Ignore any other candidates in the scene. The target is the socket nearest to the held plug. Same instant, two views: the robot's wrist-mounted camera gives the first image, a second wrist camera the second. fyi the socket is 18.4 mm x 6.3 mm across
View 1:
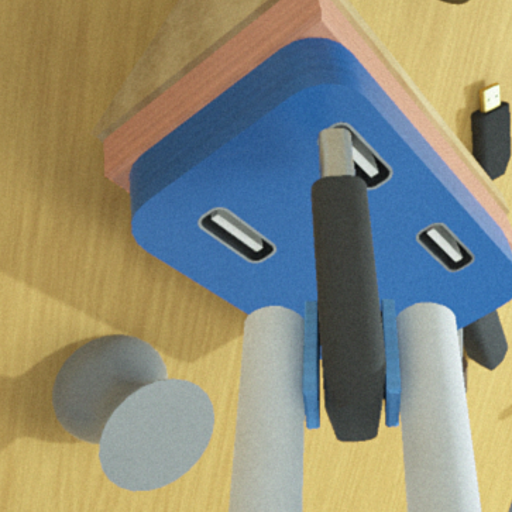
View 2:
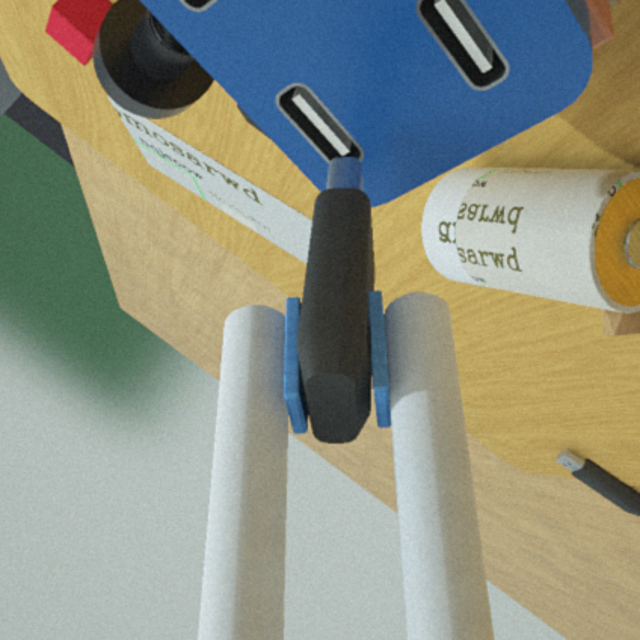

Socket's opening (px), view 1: (356, 157)
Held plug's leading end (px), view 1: (334, 163)
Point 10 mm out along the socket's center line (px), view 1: (366, 193)
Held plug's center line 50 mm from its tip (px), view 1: (356, 418)
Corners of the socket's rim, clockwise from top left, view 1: (315, 139), (342, 121), (393, 174), (368, 190)
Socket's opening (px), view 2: (320, 128)
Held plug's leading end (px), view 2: (348, 200)
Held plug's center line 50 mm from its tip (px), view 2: (333, 404)
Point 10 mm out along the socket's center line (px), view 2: (310, 161)
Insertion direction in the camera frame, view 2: [0.15, -0.74, 0.66]
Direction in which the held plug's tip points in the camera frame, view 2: [0.04, -0.67, 0.74]
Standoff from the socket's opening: 9.9 mm
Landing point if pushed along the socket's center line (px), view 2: (356, 167)
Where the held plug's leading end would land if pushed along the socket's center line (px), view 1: (325, 127)
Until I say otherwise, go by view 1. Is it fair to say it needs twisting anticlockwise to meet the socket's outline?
Yes
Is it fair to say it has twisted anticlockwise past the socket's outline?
No
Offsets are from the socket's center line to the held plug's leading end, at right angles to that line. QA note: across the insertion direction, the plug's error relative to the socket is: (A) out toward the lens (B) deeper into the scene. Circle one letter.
A
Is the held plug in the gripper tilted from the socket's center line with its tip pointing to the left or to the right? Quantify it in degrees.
Right, 8 degrees
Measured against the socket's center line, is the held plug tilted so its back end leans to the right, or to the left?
Left
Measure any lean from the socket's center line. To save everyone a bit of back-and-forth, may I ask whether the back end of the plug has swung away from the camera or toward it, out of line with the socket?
Away
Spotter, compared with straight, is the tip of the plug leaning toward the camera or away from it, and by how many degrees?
Toward the camera, 4°
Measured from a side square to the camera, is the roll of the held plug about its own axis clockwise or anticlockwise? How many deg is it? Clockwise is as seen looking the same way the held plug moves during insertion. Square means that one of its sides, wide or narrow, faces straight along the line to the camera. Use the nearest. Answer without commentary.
Clockwise, 3 degrees
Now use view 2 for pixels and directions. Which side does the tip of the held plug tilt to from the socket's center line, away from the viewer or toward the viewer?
Away
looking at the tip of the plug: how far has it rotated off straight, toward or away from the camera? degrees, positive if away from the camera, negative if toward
+7°
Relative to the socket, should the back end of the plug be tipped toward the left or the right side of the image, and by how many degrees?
Toward the left side, 5 degrees
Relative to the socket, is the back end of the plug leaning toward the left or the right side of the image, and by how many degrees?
Toward the right side, 5 degrees
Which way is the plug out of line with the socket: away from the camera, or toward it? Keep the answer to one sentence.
It is out of line away from the camera.
